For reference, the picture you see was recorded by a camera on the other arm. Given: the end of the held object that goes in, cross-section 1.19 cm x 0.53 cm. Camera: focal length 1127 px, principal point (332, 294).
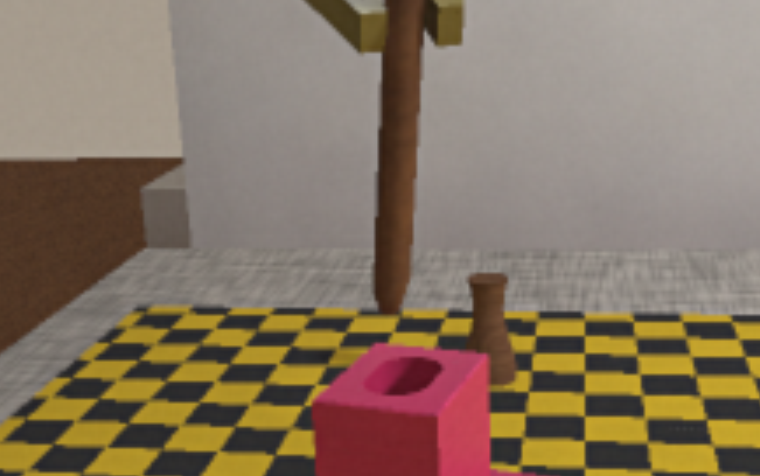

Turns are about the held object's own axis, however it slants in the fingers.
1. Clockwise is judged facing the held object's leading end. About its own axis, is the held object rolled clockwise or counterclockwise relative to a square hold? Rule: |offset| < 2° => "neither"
Counterclockwise
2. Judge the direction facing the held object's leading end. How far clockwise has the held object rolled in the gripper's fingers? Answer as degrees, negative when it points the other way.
-24
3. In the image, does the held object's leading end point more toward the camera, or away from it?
Away
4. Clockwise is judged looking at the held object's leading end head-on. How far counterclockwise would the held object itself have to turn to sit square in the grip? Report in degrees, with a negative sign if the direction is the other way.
-24
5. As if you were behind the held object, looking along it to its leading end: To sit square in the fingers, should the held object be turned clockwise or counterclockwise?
Counterclockwise
